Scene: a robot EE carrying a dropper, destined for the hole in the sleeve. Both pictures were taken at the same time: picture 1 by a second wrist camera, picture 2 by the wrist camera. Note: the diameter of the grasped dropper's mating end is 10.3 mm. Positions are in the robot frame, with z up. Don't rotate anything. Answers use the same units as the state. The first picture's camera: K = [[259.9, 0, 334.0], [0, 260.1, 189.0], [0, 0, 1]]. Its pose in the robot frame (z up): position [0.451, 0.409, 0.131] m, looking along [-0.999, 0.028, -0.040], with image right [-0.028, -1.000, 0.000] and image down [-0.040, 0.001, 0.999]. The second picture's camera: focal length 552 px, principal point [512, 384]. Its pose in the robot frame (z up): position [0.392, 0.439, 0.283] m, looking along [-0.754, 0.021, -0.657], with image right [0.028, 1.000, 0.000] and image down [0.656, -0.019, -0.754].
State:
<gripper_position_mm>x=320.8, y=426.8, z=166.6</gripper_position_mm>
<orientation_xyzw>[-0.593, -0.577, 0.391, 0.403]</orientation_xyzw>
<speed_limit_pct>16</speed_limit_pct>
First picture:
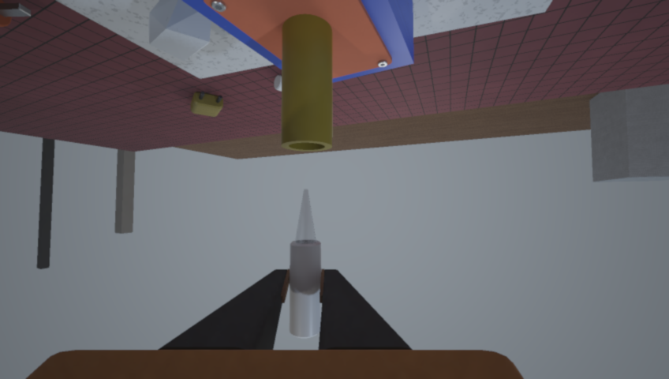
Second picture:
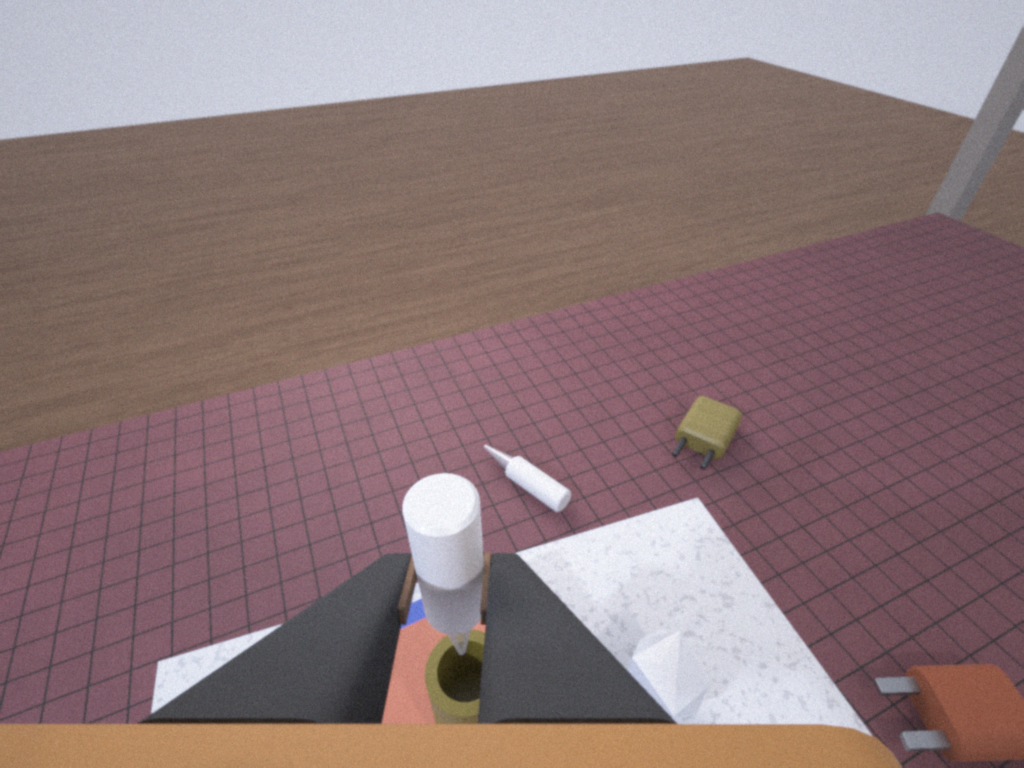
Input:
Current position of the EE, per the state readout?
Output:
x=320.8, y=426.8, z=166.6
